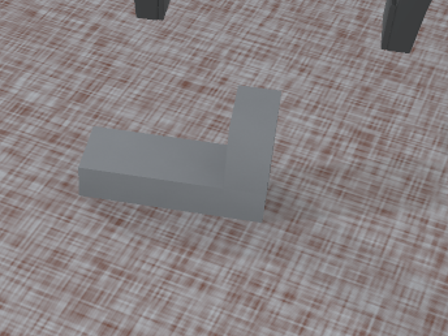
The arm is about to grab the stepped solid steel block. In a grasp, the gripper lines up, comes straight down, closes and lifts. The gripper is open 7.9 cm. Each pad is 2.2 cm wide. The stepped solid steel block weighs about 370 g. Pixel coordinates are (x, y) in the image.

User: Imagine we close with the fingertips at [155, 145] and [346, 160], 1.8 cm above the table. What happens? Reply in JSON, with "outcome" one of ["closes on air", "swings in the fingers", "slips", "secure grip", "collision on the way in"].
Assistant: {"outcome": "secure grip"}
